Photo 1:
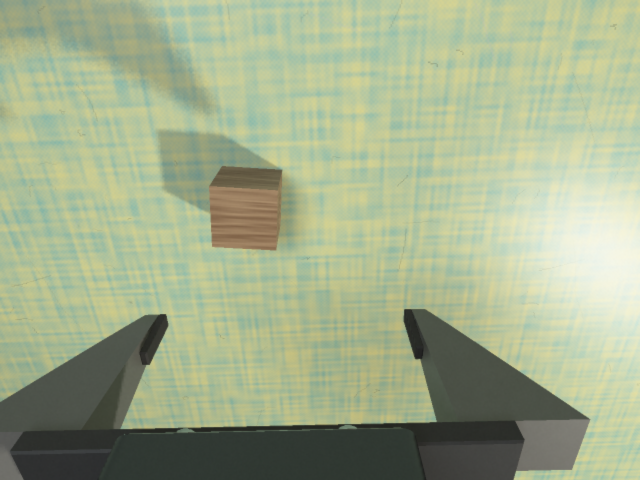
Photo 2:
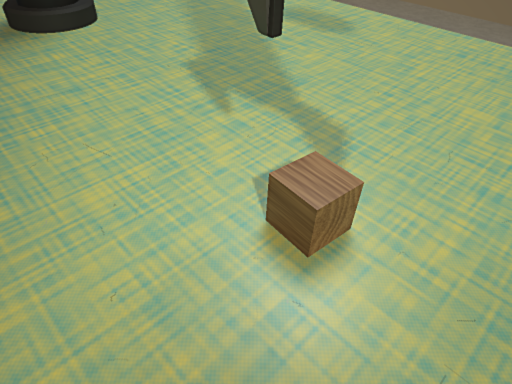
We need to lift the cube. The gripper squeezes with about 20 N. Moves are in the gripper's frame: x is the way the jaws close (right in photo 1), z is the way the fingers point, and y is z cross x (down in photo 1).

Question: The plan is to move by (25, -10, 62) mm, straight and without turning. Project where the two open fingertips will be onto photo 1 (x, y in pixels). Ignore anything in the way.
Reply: (260, 217) and (435, 214)

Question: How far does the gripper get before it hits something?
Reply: About 63 mm
